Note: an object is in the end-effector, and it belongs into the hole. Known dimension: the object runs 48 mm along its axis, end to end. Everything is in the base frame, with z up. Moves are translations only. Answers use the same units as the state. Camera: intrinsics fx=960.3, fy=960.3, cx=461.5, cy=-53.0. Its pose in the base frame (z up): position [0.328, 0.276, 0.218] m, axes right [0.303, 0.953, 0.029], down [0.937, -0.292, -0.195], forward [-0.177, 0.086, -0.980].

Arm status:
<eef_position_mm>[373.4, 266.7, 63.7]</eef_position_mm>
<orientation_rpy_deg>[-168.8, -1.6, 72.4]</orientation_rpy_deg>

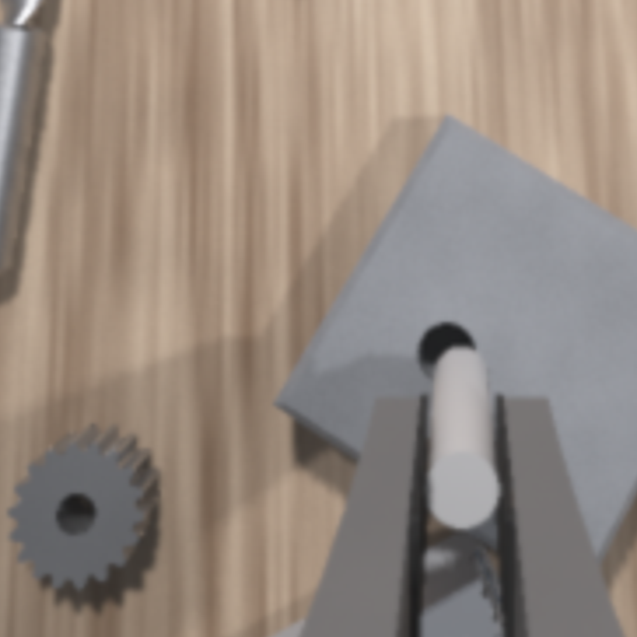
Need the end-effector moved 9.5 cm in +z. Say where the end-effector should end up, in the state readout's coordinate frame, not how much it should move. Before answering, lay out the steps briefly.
Now at [373.4, 266.7, 63.7]
Move by [0.0, 0.0, 95.0]
x: 373.4 + 0.0 = 373.4
y: 266.7 + 0.0 = 266.7
z: 63.7 + 95.0 = 158.7
=> [373.4, 266.7, 158.7]
